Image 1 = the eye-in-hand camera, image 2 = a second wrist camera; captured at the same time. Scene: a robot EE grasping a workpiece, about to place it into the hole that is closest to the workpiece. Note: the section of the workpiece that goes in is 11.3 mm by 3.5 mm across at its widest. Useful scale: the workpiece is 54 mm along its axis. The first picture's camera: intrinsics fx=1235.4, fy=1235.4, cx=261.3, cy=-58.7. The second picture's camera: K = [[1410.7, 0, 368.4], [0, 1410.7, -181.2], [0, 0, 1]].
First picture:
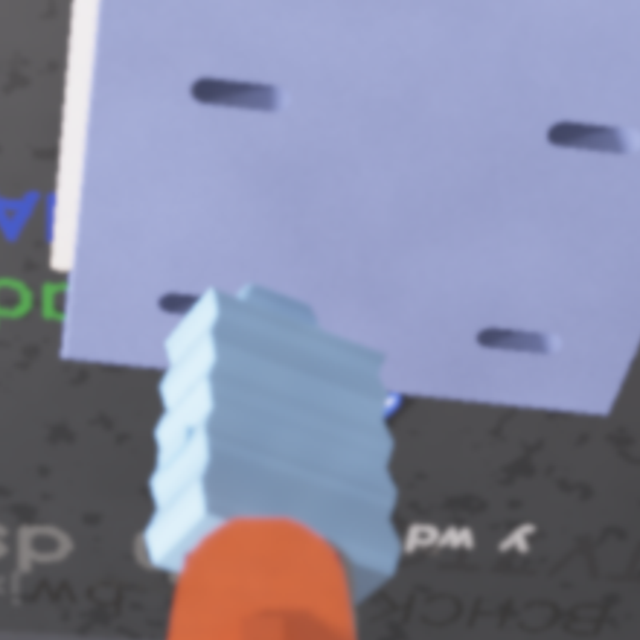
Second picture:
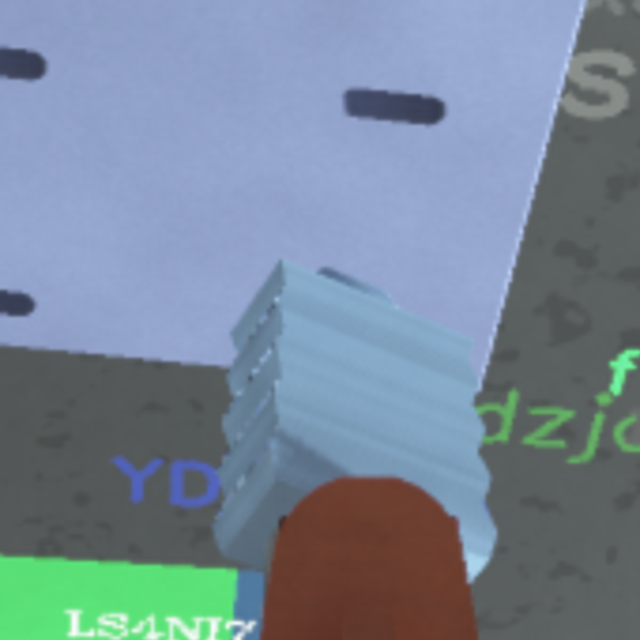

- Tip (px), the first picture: (276,300)
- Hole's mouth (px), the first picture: (239,94)
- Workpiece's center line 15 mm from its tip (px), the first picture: (275,434)
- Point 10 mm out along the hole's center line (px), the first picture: (237,150)
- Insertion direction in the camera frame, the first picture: [0.01, -0.52, 0.86]
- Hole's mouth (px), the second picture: (392,106)
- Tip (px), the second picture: (352,288)
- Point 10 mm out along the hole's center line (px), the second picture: (394,170)
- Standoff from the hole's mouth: 29 mm
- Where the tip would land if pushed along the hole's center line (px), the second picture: (353,83)
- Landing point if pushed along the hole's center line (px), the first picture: (275,116)
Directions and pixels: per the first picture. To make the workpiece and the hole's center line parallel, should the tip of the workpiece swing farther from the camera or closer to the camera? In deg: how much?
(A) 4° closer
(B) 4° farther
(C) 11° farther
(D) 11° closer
B
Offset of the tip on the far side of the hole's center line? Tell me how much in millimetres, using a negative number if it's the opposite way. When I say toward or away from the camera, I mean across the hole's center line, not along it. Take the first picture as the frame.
3
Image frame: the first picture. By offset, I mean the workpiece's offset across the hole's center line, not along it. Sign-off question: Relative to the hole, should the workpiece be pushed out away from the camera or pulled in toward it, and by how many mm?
In toward the camera, 3 mm
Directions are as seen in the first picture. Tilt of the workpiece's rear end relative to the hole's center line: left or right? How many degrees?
1° left
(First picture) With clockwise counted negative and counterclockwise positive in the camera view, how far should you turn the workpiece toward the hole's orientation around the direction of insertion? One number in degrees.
+21°
